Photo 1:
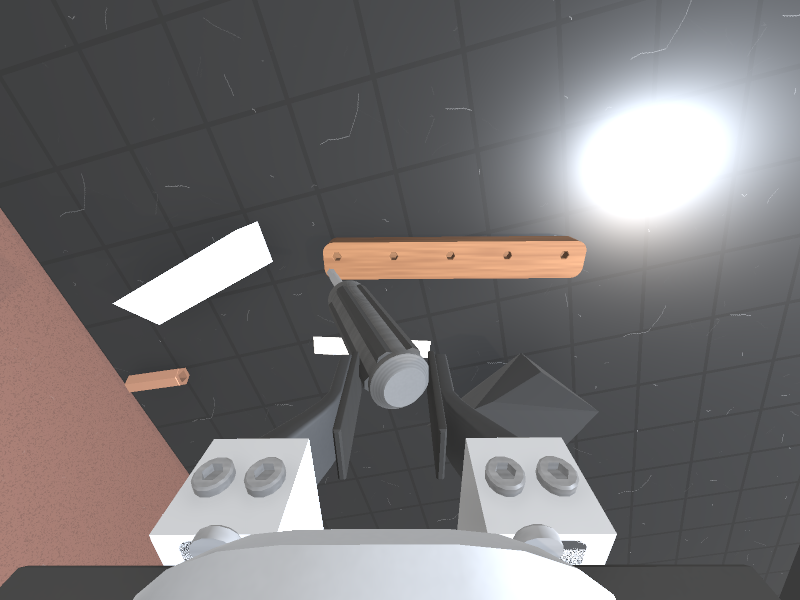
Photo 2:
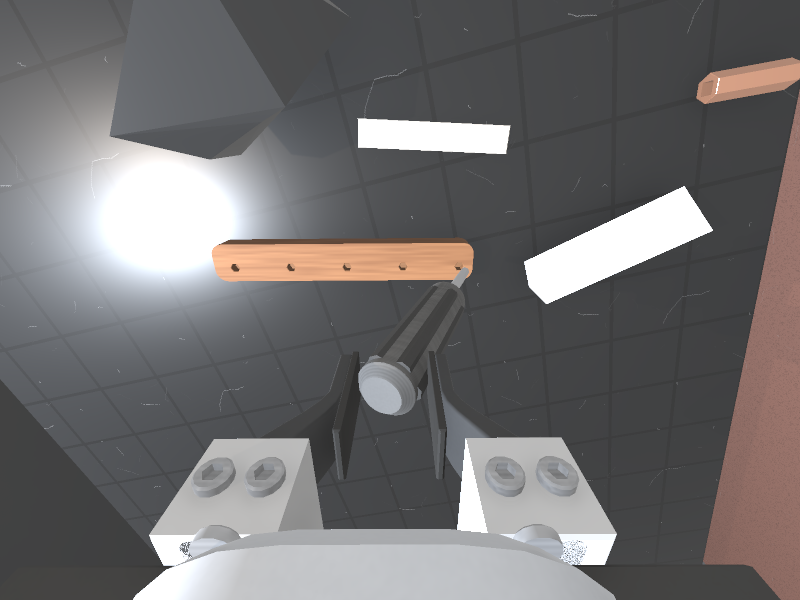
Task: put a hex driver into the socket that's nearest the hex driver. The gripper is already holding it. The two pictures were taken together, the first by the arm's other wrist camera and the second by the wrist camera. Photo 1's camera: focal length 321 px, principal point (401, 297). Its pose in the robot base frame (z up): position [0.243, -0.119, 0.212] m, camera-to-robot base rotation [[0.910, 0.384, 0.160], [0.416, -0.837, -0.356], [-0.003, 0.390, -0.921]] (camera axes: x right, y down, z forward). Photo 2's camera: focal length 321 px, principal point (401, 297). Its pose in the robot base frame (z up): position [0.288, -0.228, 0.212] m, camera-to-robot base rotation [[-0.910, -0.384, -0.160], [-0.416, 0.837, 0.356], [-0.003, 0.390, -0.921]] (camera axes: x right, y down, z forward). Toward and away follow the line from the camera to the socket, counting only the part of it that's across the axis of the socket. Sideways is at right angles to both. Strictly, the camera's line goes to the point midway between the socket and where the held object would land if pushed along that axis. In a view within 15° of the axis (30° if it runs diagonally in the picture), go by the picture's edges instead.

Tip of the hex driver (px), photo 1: (330, 272)
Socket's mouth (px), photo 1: (336, 256)
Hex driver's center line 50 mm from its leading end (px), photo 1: (351, 303)
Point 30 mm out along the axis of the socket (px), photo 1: (326, 271)
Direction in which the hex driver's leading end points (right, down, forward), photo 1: [-0.37, -0.35, 0.86]
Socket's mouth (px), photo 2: (459, 266)
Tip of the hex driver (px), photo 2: (465, 271)
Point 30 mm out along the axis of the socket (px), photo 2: (468, 282)
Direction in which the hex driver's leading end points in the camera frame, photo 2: [0.37, -0.38, 0.85]
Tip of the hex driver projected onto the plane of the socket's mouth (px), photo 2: (459, 261)
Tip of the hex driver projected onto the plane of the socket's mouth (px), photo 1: (337, 262)

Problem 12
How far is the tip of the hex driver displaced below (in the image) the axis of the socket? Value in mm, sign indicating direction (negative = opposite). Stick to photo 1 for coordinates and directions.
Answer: 3.6

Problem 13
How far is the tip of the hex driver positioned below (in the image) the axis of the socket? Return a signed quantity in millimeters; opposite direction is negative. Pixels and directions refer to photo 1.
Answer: 3.6

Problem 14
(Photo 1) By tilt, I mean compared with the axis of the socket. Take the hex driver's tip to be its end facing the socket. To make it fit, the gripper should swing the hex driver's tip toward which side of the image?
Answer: Right

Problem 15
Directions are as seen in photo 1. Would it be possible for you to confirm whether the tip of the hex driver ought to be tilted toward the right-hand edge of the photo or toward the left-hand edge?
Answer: It ought to be tilted toward the right-hand edge.

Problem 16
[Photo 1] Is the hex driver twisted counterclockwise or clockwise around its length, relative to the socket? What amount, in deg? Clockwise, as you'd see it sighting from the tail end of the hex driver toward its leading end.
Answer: Unclear from this view: somewhere between 35 degrees clockwise and 5 degrees clockwise. A closer look or another angle would help.
